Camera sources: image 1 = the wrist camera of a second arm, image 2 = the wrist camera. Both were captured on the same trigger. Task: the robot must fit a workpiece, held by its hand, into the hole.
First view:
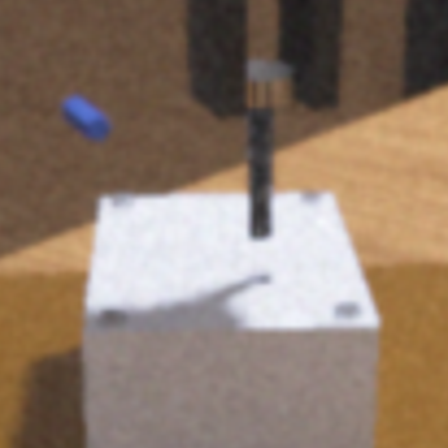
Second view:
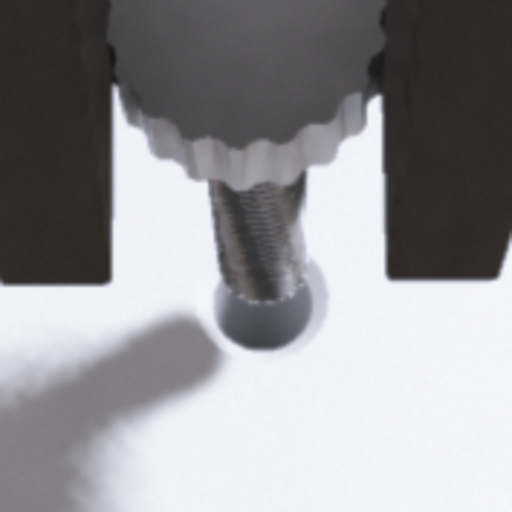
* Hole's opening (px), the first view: (257, 276)
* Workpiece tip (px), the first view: (260, 236)
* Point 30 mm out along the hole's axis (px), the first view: (258, 149)
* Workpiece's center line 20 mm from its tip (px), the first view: (260, 152)
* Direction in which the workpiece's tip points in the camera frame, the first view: [-0.02, 0.93, 0.35]
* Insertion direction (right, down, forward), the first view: [-0.03, 0.96, 0.29]
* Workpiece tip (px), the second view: (264, 261)
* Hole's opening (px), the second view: (262, 298)
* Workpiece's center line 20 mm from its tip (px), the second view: (255, 148)
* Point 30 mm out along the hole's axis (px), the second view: (264, 105)
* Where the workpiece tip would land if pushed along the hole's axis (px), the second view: (263, 318)
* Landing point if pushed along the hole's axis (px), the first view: (260, 279)

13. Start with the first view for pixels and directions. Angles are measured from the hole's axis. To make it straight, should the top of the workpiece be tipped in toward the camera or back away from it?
It should be tipped 4 degrees back away from the camera.

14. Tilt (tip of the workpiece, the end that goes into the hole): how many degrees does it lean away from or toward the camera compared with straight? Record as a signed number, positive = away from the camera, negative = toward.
4°

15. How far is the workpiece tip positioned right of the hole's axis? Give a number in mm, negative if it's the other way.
0.6

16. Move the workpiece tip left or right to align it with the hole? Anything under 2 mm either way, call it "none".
none

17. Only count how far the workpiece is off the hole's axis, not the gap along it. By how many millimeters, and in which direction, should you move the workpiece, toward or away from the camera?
1.3 mm away from the camera

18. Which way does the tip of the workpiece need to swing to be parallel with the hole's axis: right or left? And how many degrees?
0 deg

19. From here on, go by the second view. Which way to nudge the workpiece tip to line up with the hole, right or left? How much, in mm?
0.1 mm left
